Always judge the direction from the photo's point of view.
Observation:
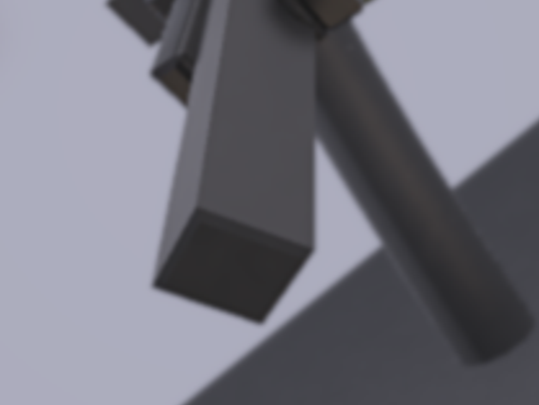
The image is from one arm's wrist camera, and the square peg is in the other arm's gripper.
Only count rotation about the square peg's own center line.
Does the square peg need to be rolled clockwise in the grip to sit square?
Yes
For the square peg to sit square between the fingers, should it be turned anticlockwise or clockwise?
Clockwise
